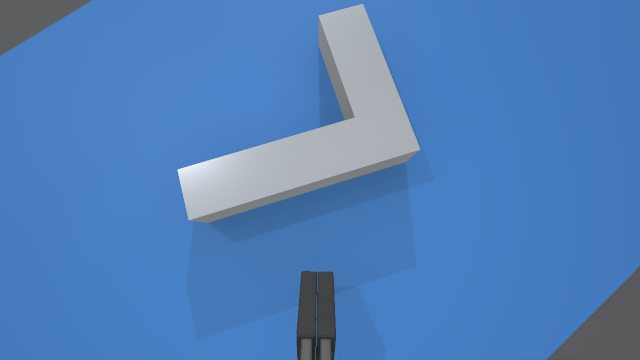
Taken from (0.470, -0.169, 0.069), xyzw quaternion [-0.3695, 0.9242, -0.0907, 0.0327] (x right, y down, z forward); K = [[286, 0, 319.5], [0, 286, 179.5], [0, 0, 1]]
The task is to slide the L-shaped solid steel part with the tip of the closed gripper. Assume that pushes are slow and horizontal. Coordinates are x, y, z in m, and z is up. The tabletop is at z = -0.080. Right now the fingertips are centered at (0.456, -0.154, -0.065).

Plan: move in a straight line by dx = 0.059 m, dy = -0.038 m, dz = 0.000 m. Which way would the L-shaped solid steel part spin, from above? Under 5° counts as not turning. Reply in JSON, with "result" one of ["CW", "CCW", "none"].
{"result": "CW"}

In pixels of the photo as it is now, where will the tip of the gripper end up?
(282, 138)

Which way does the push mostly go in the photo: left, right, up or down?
up

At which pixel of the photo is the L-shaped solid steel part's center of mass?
(321, 131)

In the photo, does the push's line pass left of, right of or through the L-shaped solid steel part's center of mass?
Left of it
